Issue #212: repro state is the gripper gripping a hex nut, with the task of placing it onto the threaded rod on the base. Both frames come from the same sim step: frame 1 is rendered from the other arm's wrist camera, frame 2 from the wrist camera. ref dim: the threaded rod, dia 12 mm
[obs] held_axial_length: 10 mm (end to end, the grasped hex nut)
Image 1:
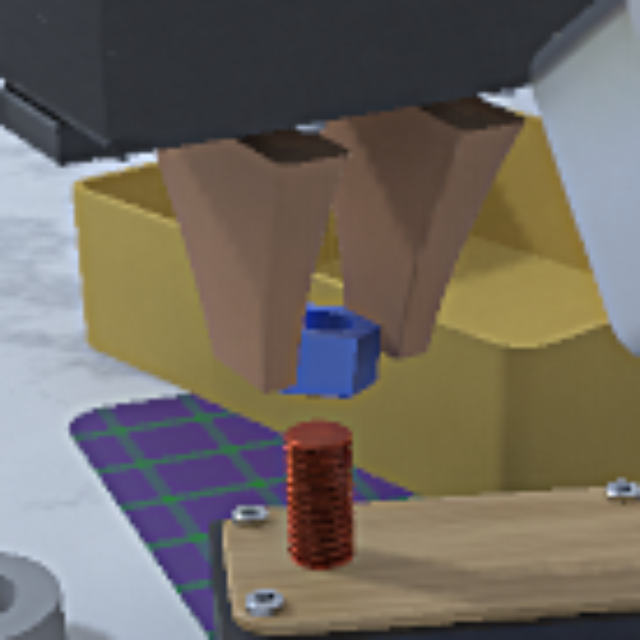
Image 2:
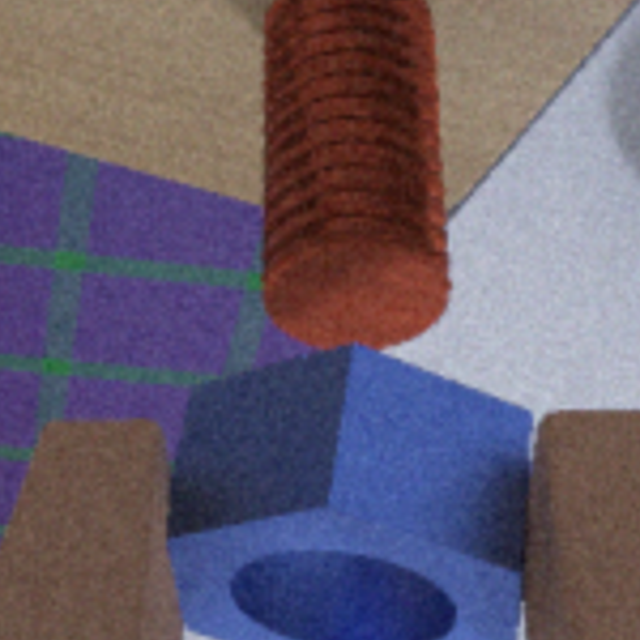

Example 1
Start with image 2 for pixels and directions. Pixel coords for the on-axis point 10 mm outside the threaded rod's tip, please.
(360,443)
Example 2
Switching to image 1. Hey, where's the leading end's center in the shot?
(311,379)
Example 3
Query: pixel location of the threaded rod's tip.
(318,432)
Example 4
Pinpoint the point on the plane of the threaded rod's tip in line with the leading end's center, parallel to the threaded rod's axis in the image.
(313,431)
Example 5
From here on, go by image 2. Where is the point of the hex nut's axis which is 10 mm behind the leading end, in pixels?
(343,600)
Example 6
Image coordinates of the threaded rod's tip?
(356,302)
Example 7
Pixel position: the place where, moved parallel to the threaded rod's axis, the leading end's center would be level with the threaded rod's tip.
(362,311)
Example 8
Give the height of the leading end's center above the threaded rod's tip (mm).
9.6 mm
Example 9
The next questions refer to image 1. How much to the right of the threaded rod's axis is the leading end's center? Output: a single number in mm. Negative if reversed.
-0.8
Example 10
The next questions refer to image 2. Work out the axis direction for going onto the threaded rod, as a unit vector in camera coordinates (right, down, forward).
[-0.02, -0.81, 0.58]
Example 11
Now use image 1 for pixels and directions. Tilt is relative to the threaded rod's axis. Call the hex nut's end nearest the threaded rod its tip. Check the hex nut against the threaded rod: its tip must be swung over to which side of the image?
Right
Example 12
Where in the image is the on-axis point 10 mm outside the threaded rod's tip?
(316,377)
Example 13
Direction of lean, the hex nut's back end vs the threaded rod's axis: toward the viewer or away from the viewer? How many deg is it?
away, 5°
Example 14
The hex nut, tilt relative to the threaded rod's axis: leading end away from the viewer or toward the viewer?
toward
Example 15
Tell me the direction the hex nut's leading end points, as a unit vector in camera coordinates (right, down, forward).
[-0.13, 0.90, 0.43]
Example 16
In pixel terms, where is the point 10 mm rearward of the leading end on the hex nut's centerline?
(317,321)
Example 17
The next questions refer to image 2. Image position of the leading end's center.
(366,445)
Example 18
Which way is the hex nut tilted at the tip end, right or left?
Right
